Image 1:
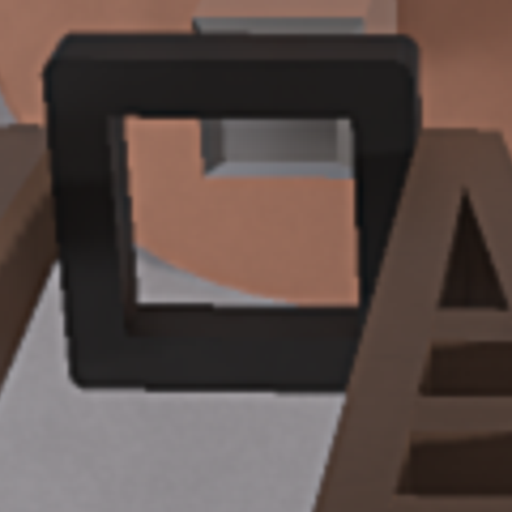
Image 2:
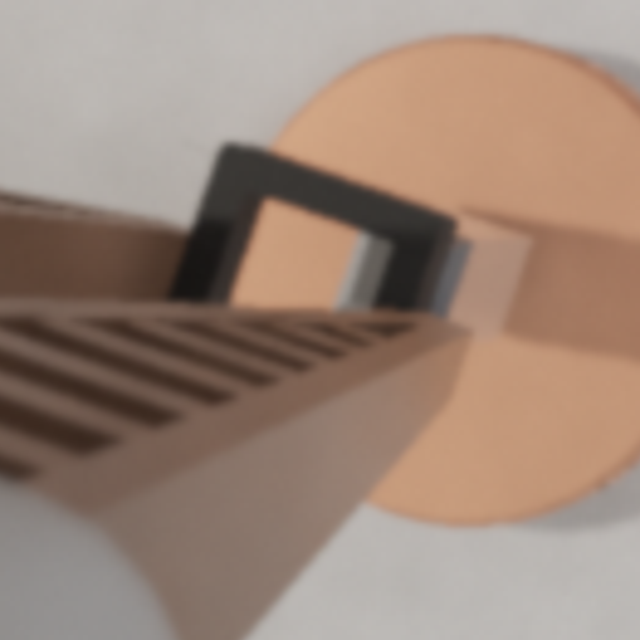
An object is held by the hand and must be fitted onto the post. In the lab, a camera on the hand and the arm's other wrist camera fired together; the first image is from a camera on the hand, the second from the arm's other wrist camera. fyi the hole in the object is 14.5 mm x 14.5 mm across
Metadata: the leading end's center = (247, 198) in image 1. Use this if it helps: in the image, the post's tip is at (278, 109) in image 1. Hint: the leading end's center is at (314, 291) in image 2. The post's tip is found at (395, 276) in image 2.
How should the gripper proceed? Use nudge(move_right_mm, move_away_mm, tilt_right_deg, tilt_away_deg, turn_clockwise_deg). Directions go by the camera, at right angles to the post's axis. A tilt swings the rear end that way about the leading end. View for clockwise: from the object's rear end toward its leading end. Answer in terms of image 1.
nudge(-0.1, 1.2, 0, 0, 0)
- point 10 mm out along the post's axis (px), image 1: (256, 168)
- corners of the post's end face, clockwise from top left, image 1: (218, 55), (333, 56), (338, 163), (225, 162)
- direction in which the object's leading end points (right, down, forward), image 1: [0.09, -0.40, 0.91]
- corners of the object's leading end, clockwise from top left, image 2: (245, 140), (463, 217), (385, 444), (167, 365)
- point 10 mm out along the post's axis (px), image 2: (355, 279)
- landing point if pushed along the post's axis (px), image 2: (386, 285)
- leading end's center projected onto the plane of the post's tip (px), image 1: (285, 94)
